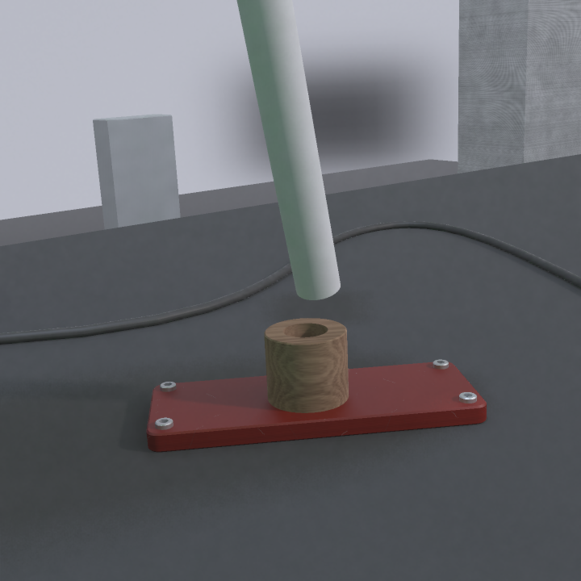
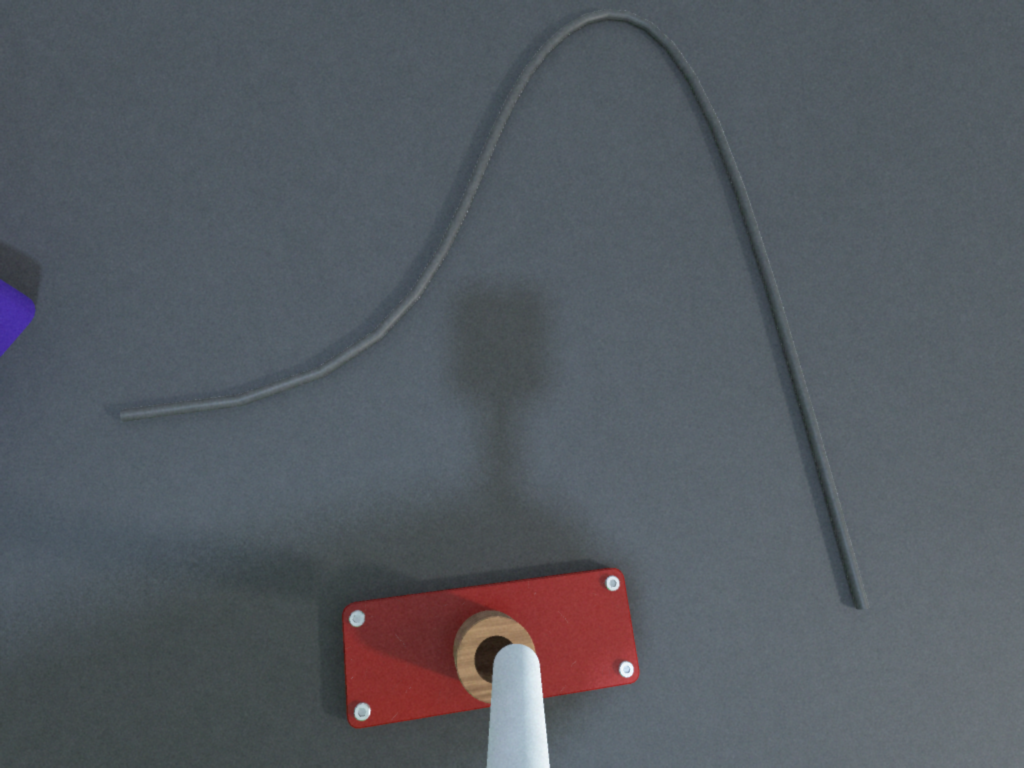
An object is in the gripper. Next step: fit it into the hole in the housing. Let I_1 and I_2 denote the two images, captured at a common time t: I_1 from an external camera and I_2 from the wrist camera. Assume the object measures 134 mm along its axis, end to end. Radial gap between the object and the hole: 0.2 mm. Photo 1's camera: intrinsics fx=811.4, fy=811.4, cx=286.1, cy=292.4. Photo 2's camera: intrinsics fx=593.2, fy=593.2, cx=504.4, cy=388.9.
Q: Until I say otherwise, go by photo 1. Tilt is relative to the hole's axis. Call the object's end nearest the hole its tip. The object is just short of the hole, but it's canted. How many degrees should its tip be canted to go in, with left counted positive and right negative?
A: +7°
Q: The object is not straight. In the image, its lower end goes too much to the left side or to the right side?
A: right
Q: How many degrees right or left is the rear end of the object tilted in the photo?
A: 7° left.
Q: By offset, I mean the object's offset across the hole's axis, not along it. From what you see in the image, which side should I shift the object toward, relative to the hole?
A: The left
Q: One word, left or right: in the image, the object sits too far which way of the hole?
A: right
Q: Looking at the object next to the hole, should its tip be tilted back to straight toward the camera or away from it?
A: Its tip should be tilted back toward the camera.
